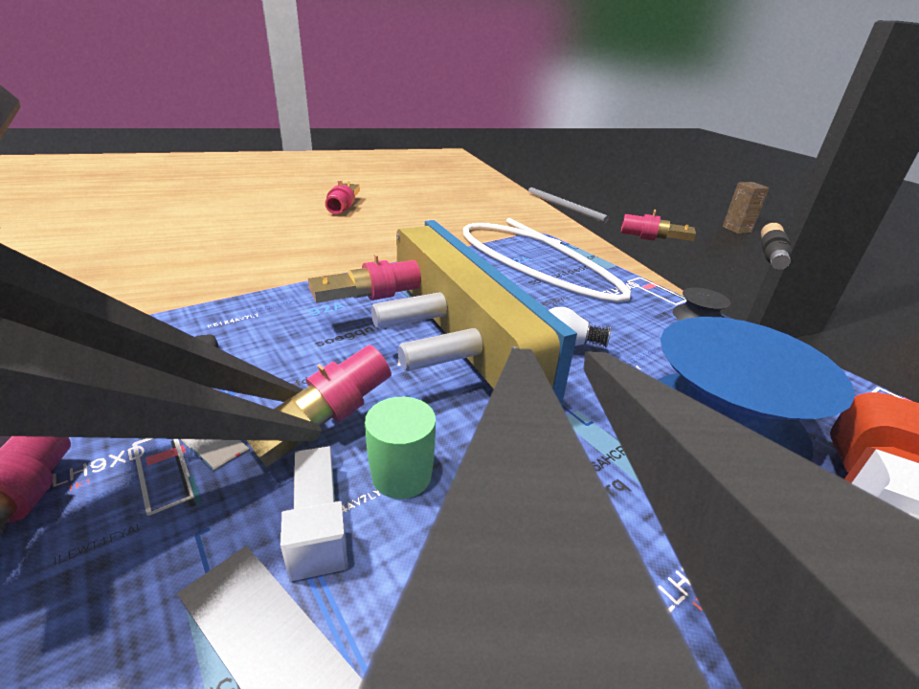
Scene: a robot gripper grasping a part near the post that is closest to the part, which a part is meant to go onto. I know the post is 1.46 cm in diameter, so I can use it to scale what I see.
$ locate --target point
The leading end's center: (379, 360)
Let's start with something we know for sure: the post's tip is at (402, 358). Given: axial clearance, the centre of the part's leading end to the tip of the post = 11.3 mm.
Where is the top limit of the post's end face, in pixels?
(399, 346)
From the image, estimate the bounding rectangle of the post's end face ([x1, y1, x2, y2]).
[397, 346, 406, 369]
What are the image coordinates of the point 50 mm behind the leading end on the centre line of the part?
(291, 422)
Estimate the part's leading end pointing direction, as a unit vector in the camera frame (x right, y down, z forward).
[0.73, -0.54, 0.42]
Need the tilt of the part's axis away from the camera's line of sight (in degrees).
75°
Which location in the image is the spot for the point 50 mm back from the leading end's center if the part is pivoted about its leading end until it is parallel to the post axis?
(273, 384)
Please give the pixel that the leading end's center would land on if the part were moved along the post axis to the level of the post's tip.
(401, 356)
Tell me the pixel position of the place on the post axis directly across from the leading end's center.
(380, 362)
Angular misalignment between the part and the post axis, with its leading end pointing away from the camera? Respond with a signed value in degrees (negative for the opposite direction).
3
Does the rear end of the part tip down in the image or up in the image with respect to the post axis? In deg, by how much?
down, 22°
